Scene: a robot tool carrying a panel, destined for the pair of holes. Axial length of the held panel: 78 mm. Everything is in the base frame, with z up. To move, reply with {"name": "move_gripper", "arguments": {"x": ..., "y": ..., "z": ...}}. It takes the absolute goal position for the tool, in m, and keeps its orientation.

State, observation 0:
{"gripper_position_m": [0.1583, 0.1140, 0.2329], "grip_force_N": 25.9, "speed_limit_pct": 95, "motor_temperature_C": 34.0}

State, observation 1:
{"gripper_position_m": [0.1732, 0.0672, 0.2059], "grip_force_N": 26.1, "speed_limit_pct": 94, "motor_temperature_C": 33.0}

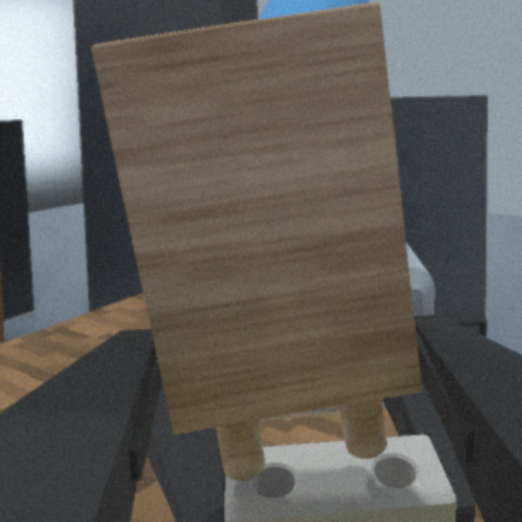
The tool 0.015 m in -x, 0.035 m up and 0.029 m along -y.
{"name": "move_gripper", "arguments": {"x": 0.1582, "y": 0.0382, "z": 0.2409}}
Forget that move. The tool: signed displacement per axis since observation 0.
[0.0149, -0.0468, -0.0270]
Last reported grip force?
26.1 N
